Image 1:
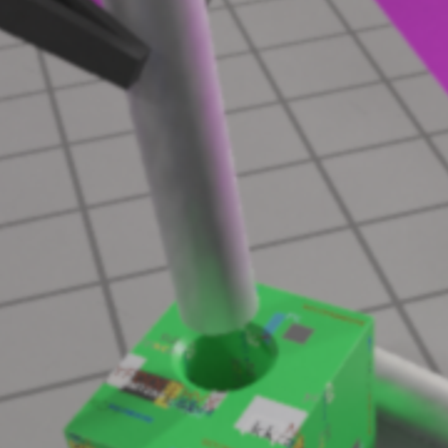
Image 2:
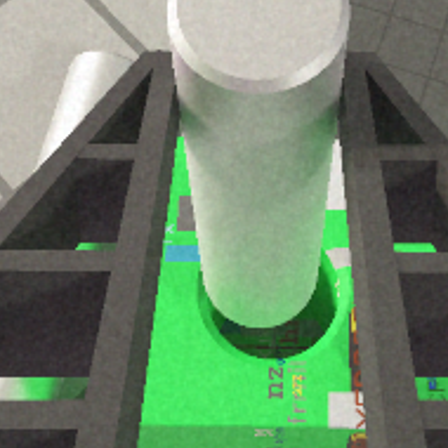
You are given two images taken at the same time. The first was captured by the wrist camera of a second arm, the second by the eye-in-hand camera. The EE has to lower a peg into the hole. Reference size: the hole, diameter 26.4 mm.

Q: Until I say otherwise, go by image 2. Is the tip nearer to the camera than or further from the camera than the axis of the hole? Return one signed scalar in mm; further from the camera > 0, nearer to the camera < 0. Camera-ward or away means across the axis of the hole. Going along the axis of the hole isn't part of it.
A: -1.5
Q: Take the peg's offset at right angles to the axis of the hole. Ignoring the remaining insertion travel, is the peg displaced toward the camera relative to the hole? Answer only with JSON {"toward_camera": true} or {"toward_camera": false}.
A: {"toward_camera": true}
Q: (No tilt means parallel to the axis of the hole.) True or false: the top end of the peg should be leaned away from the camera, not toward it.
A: True
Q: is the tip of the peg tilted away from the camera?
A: yes
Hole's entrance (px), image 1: (225, 354)
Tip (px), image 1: (219, 311)
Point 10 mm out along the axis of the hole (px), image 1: (221, 328)
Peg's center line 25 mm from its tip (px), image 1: (203, 236)
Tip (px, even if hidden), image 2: (260, 269)
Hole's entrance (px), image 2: (273, 287)
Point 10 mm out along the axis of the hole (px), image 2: (273, 268)
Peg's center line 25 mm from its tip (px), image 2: (260, 225)
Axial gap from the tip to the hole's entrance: 13.3 mm
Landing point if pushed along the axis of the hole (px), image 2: (260, 294)
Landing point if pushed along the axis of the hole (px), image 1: (225, 347)
